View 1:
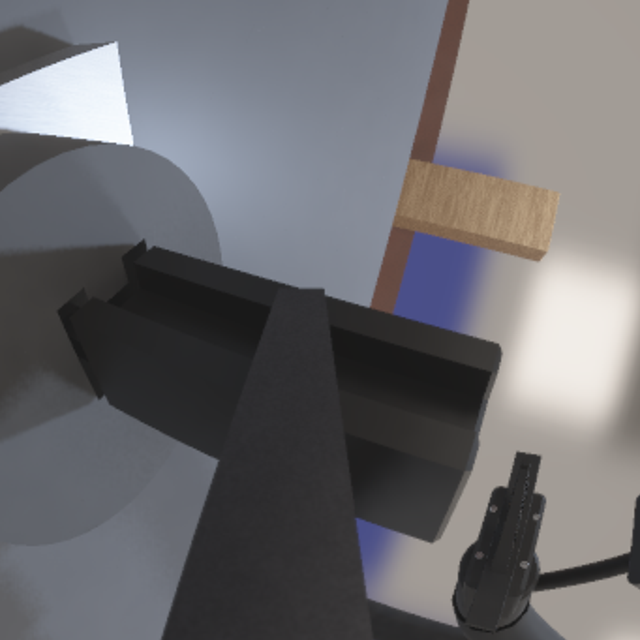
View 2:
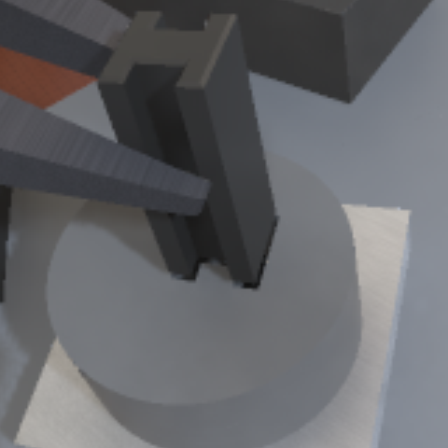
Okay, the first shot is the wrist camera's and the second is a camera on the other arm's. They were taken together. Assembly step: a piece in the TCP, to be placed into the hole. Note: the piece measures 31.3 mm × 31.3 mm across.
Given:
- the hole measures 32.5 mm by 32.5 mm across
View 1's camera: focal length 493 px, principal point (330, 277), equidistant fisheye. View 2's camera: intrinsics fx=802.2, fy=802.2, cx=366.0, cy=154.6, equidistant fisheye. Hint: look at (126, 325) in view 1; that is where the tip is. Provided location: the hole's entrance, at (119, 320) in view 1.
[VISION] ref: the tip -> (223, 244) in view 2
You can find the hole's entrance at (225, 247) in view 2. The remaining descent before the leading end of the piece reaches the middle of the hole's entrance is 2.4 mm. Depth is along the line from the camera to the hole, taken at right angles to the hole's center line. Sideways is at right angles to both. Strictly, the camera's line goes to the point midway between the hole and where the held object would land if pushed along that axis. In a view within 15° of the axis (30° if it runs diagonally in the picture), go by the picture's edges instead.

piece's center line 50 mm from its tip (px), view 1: (293, 391)
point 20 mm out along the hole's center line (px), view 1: (176, 344)
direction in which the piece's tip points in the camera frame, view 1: [-0.91, -0.25, 0.32]
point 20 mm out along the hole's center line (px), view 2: (214, 211)
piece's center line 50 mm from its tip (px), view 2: (195, 145)
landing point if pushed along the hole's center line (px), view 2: (225, 248)
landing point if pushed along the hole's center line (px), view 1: (120, 322)
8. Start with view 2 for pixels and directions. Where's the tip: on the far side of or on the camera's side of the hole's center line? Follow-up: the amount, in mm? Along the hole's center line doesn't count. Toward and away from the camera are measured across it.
camera's side, 0.5 mm
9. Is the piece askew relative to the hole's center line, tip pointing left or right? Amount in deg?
0°
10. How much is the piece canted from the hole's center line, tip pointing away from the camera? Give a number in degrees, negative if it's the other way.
0
